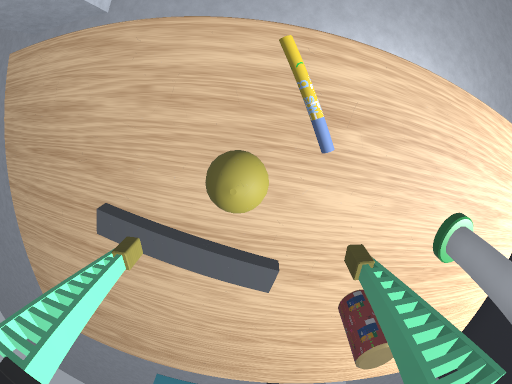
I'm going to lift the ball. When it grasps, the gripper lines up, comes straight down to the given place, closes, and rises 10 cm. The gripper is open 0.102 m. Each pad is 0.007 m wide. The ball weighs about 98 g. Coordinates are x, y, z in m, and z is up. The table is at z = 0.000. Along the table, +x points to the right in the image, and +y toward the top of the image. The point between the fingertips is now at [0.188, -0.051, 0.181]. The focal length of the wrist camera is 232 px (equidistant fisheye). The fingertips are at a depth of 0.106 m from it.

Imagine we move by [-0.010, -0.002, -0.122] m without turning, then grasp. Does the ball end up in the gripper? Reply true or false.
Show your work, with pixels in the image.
Open fingertips: [190, 183] and [294, 184]
Their height above the table: 0.059 m
Way in: clear.
The fingers overlap it by 0.009 m from their tips.
They meet a corner or a slope.
That's too steep for friction to hold.
Answer: false

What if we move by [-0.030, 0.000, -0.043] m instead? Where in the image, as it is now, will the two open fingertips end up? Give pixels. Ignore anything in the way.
[133, 211] and [278, 216]
